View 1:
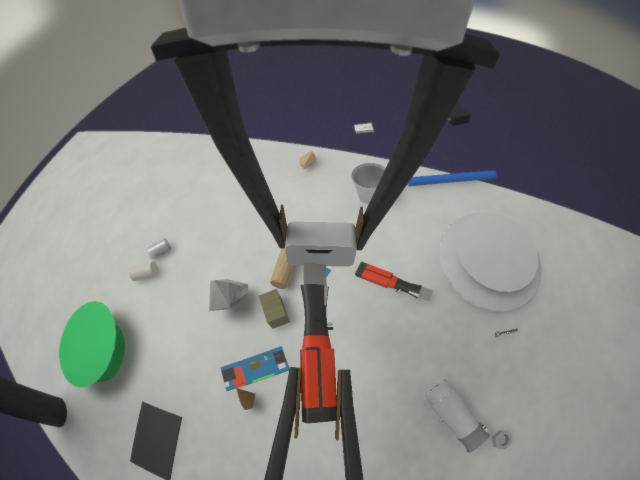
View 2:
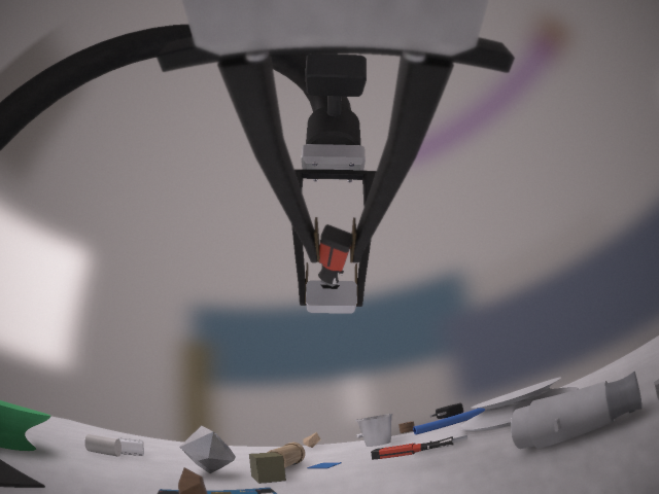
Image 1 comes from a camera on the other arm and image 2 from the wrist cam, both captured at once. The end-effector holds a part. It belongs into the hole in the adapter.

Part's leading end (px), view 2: [327, 283]
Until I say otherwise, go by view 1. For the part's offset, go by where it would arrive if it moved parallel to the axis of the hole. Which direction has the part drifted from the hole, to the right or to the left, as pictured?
It has drifted to the left.
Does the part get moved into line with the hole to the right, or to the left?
right
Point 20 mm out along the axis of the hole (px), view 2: [330, 274]
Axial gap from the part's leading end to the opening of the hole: 7.6 mm
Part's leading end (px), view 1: [314, 264]
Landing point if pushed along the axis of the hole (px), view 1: [314, 252]
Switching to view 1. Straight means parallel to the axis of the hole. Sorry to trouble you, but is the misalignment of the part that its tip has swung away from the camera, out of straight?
No
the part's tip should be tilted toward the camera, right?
no
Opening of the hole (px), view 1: [318, 251]
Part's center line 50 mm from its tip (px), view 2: [332, 257]
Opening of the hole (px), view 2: [330, 286]
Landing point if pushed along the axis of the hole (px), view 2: [327, 287]
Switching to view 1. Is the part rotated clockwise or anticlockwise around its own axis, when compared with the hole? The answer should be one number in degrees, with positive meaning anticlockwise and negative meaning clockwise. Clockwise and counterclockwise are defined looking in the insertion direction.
-20
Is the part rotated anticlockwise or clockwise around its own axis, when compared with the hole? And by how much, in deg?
Clockwise, 20°
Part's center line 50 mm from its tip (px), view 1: [317, 360]
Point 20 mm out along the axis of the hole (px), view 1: [317, 285]
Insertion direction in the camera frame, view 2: [-0.01, 0.53, 0.85]
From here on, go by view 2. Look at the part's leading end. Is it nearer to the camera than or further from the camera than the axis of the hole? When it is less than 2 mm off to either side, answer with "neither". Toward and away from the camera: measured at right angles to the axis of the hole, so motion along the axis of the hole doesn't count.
neither
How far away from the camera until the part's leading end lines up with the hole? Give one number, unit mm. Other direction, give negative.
0.6
